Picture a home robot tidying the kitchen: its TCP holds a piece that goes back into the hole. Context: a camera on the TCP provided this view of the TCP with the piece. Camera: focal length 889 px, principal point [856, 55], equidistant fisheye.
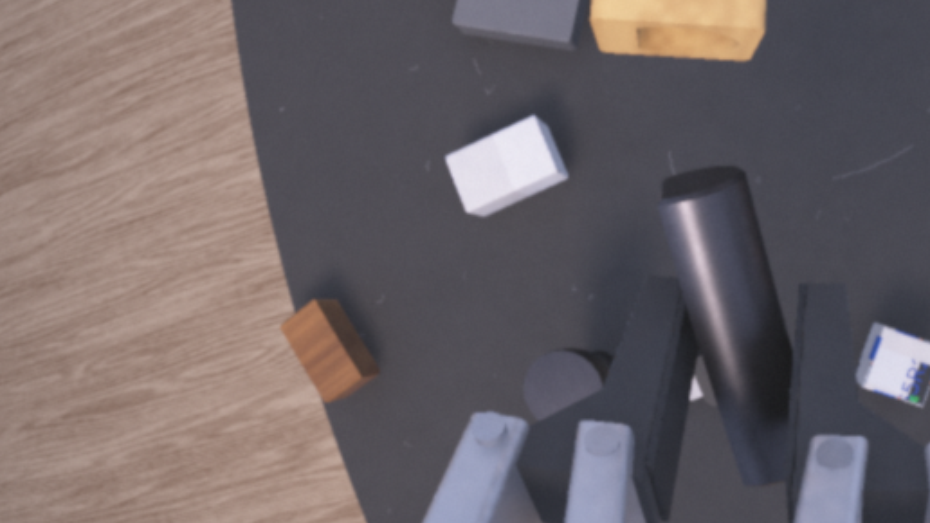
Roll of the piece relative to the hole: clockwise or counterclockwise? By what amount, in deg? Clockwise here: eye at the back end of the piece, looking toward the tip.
3° counterclockwise
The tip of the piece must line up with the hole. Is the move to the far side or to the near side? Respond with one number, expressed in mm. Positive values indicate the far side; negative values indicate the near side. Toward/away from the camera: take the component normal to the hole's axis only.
1.0
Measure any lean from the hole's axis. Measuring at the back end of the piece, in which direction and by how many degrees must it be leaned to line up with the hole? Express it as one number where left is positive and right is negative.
+17°
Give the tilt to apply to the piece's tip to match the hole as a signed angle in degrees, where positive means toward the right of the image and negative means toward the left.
+17°
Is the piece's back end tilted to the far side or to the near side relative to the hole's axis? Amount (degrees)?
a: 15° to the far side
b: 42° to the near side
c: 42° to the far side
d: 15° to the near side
a
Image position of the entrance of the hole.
[676, 41]
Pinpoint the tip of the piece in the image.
[689, 181]
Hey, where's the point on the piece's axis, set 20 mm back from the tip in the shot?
[725, 310]
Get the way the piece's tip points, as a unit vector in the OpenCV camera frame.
[-0.22, -0.97, -0.12]
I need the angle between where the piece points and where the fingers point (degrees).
68
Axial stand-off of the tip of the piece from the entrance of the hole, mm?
20.3 mm
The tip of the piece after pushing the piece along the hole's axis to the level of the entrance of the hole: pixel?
[696, 40]
